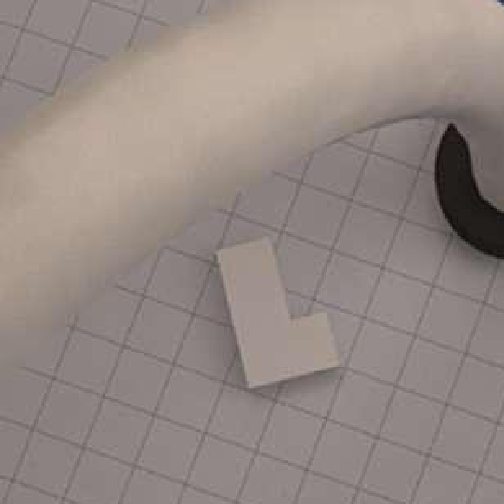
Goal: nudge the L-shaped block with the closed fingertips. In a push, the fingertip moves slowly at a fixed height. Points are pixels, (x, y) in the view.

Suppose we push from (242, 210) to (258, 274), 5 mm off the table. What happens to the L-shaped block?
It slides along with almost no turn.
